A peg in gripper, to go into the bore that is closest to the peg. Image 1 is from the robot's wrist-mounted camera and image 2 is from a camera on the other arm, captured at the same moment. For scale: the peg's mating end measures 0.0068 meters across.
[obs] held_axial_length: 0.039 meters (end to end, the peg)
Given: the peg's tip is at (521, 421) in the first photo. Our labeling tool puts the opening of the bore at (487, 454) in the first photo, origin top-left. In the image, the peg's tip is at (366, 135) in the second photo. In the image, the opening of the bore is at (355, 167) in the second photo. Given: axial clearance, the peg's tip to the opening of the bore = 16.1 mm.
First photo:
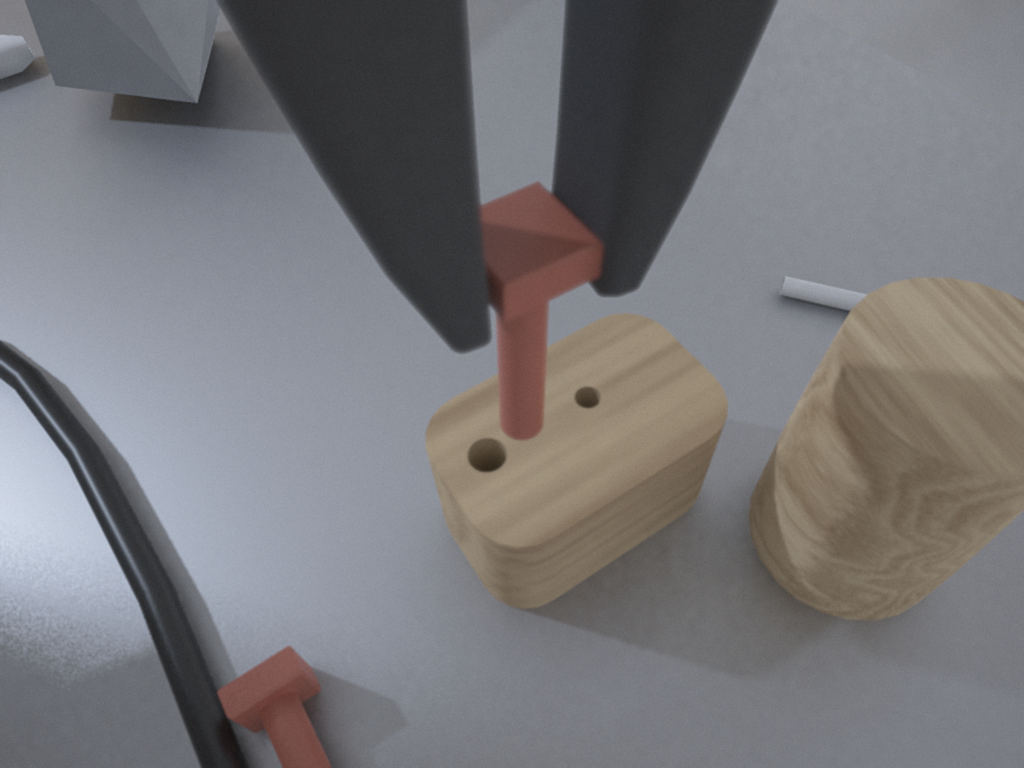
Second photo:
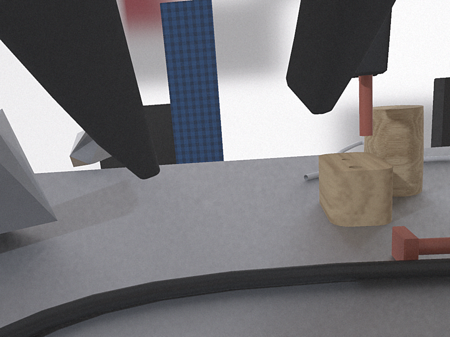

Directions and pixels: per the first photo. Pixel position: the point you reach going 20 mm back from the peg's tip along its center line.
(522, 338)
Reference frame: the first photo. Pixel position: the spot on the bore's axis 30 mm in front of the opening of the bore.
(472, 350)
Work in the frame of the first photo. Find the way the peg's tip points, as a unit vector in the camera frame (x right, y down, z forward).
[0.00, 0.60, 0.80]
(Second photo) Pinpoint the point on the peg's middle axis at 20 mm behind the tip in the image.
(365, 97)
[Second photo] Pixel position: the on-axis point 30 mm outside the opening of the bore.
(355, 110)
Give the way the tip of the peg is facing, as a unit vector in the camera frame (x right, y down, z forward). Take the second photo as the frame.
[0.08, 0.98, 0.17]
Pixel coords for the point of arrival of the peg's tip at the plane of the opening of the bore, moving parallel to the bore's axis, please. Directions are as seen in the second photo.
(365, 165)
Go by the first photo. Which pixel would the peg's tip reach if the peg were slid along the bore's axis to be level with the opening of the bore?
(524, 471)
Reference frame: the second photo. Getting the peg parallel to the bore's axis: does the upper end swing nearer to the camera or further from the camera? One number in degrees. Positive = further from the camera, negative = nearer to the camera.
-2
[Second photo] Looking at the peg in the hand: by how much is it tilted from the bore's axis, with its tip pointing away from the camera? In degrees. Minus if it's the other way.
-2
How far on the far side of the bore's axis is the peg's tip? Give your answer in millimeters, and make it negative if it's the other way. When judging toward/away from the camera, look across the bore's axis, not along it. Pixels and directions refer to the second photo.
5.2
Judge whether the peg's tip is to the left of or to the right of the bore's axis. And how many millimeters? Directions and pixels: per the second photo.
5.3 mm right
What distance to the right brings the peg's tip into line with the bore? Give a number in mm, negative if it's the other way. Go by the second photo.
-5.3
